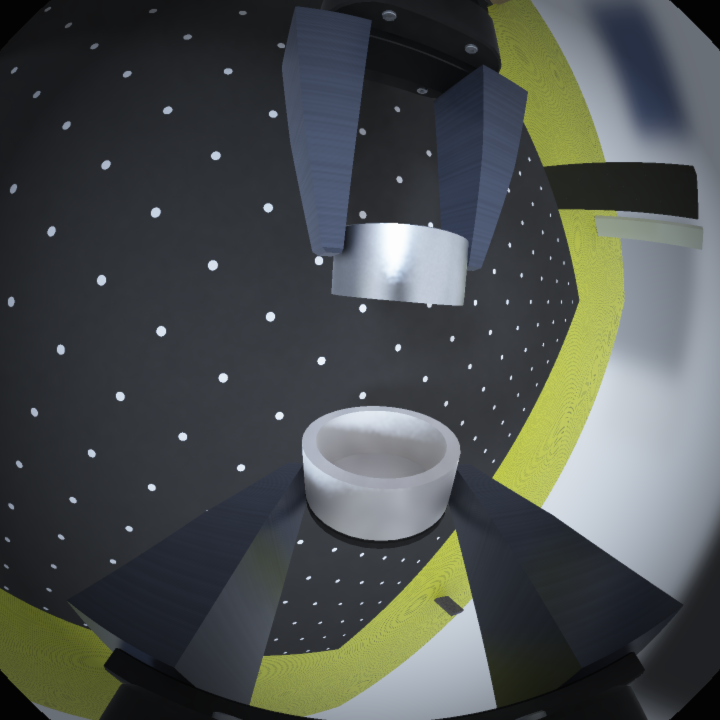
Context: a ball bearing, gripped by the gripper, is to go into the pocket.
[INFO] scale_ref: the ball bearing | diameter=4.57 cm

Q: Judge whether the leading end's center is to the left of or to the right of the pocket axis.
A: Right

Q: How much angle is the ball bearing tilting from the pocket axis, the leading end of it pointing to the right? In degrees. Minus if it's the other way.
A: -1

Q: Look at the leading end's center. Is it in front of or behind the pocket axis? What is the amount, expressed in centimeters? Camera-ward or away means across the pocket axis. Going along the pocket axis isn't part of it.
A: Behind, 1.2 cm

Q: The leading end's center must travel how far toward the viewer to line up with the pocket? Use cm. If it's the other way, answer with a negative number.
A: 1.2
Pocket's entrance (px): [381, 438]
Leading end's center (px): [397, 297]
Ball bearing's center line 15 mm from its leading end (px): [400, 254]
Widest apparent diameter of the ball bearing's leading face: 132 px
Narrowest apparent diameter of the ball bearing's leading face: 5 px
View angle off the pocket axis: 60°
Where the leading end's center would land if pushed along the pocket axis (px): [388, 423]
